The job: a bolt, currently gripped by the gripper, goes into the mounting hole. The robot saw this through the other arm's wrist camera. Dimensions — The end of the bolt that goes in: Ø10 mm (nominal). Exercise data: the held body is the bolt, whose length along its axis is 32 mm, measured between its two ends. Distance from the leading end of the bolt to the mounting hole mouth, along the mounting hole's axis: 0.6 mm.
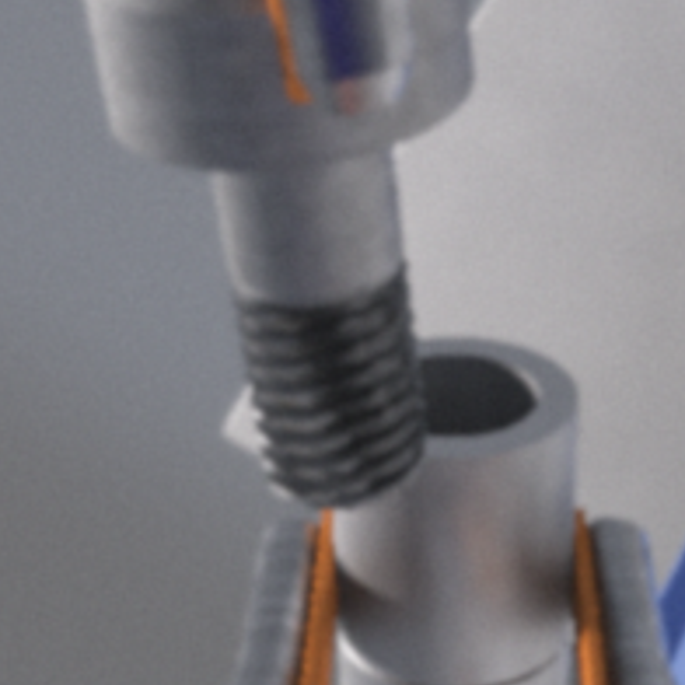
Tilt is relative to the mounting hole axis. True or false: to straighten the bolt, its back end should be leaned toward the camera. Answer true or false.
false
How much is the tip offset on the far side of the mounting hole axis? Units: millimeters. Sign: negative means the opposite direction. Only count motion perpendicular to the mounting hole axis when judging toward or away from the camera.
-9.6
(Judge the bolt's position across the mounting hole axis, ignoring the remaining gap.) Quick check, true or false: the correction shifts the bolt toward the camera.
False
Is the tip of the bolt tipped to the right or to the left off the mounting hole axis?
Right
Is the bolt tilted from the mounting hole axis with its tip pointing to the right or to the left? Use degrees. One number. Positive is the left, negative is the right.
-5
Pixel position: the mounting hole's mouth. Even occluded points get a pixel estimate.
(453, 394)
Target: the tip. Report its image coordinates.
(347, 466)
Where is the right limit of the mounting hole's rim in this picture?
(539, 392)
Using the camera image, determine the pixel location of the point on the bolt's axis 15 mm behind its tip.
(313, 237)
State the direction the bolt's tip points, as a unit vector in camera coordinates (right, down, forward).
[0.09, 0.80, 0.59]
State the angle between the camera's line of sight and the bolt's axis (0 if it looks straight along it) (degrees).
57
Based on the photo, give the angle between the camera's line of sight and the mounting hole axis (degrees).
61
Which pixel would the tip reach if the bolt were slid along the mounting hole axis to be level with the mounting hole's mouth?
(348, 474)
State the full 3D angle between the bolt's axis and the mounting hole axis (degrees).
6
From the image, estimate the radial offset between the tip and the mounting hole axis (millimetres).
11.6
